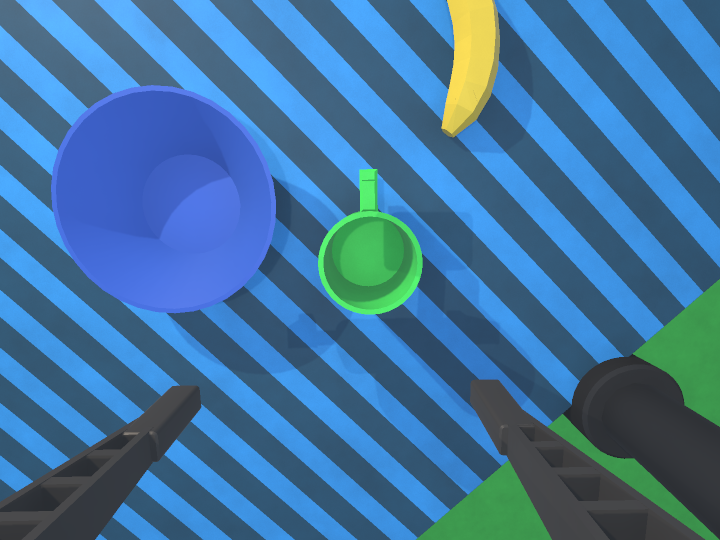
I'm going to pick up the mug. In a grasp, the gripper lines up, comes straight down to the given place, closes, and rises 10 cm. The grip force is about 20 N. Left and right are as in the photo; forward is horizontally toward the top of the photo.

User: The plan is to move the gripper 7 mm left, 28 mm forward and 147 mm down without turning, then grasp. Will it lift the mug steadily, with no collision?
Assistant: No

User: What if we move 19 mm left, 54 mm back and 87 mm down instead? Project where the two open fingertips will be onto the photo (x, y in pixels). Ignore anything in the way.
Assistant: [235, 410] and [392, 407]

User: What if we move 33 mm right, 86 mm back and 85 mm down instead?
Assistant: [322, 461] and [477, 458]

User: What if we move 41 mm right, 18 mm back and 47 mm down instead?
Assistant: [330, 383] and [526, 379]
